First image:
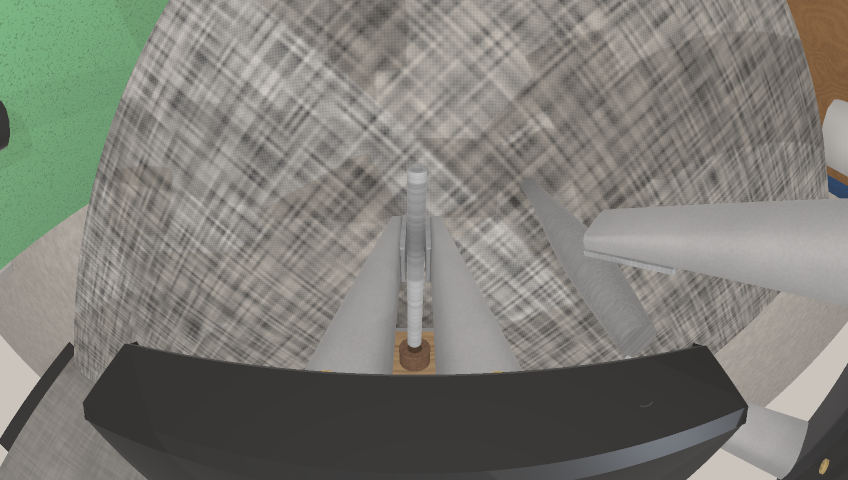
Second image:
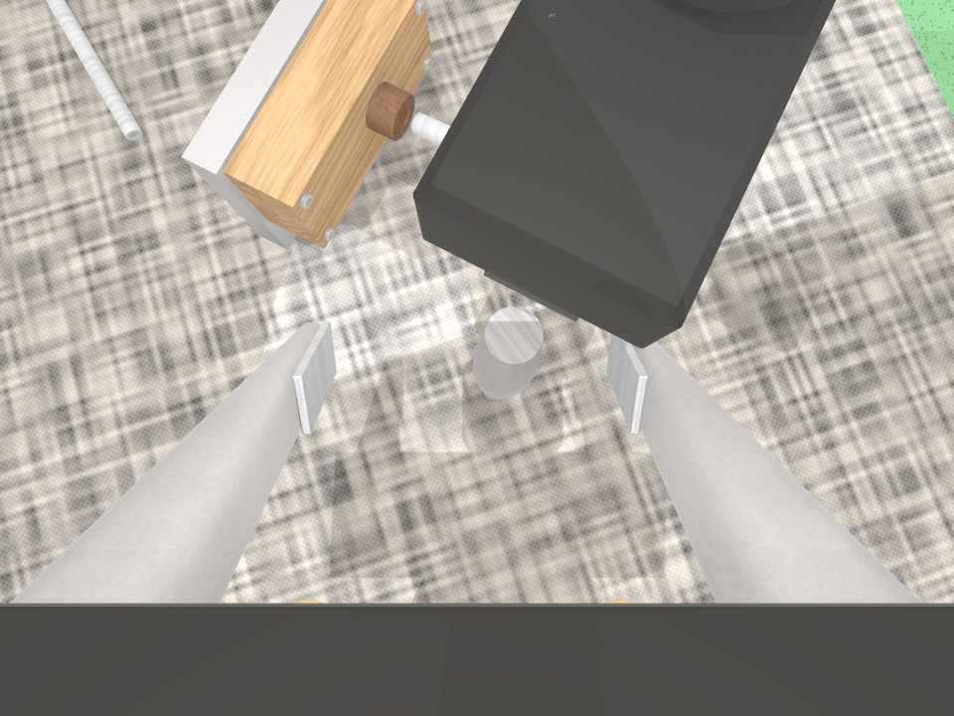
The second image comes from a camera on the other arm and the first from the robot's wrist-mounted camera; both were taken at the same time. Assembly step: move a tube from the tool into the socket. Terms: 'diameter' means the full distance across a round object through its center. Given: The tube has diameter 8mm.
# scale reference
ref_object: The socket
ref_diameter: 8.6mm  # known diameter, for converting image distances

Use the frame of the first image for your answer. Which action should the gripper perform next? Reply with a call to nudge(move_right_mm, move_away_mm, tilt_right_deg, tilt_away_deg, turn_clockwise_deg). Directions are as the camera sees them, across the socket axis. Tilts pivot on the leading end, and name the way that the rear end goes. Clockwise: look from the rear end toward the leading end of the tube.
nudge(0.1, 1.2, -1, 6, 0)
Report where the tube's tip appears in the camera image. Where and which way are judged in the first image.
[414, 342]
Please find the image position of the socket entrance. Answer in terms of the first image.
[414, 347]
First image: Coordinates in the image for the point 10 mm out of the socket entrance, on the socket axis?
[414, 335]
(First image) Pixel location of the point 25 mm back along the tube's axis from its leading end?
[414, 312]
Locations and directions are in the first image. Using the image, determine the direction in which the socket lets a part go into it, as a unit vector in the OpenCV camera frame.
[0.00, 0.88, 0.48]
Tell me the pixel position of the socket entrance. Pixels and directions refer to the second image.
[403, 118]
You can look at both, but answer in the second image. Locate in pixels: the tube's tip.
[416, 122]
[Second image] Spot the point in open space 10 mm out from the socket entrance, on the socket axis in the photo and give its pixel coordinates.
[426, 129]
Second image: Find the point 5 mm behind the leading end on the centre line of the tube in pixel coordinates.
[427, 127]
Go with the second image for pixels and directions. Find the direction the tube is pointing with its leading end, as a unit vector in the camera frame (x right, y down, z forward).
[-0.88, -0.45, 0.17]
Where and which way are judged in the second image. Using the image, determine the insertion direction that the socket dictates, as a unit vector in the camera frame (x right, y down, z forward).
[-0.89, -0.45, 0.07]
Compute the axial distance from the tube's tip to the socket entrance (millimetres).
5.8
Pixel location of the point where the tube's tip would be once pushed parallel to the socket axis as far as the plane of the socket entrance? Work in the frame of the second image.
[403, 116]
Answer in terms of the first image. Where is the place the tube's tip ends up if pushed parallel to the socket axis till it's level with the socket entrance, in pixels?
[414, 348]
